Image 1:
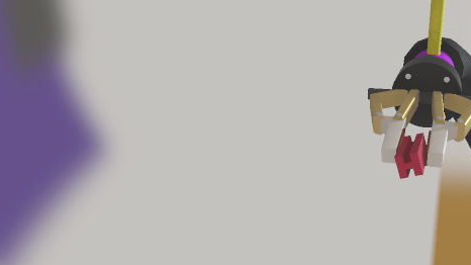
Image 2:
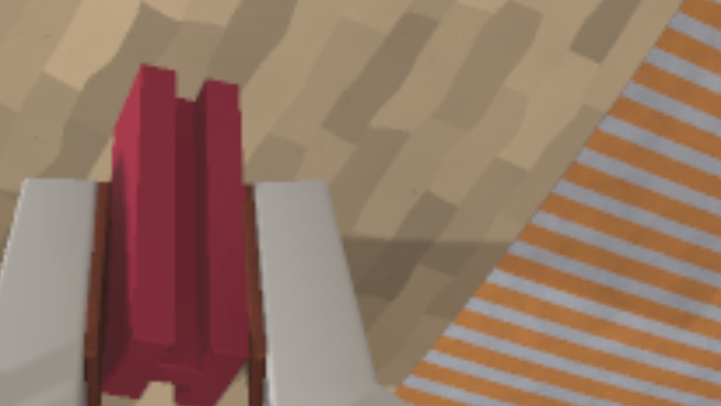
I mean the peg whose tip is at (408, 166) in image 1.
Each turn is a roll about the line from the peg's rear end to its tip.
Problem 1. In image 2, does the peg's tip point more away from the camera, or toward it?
away
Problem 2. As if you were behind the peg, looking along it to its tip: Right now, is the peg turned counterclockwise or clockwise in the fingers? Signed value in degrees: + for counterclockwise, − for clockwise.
-17
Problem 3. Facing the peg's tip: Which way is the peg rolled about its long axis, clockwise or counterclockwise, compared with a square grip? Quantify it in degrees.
17° counterclockwise
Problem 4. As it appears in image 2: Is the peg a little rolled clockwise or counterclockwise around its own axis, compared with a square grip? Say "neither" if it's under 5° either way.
clockwise
